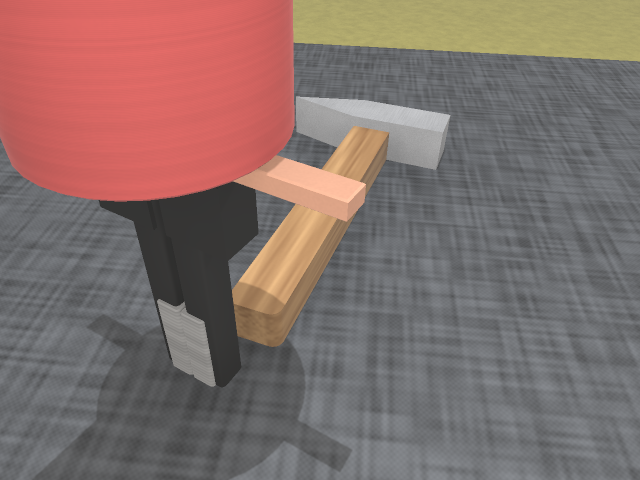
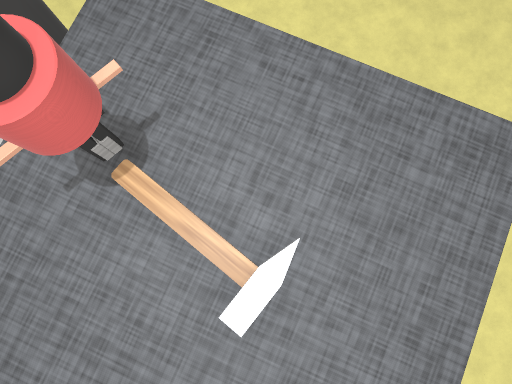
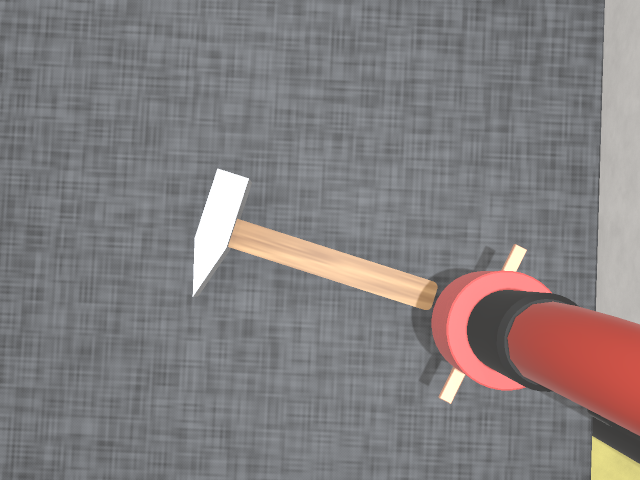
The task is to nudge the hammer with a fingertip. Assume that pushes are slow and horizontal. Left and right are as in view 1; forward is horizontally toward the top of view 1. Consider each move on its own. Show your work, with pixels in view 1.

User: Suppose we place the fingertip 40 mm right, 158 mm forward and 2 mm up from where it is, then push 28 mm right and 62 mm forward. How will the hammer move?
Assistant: Center of mass: (376, 137)
Path: (312, 155) to (352, 113)
Looking along the push, its line passes 29 mm left of the center of mass.
Pushing on the left turns it clockwise.
Answer: It slides, and turns clockwise by about 35° (seen from above).

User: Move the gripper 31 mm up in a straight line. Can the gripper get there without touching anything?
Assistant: Path of the gripper's tip: (205, 362) to (194, 307)
Height above the table: 9 mm to 40 mm
Nothing is in the way.
Answer: Yes

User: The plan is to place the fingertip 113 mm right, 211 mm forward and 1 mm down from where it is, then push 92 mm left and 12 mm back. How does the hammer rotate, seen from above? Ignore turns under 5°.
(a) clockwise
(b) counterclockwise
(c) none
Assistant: Center of mass: (376, 137)
Path: (415, 123) to (285, 129)
Looking along the push, its line passes 26 mm right of the center of mass.
Pushing on the right turns it counterclockwise.
Answer: b
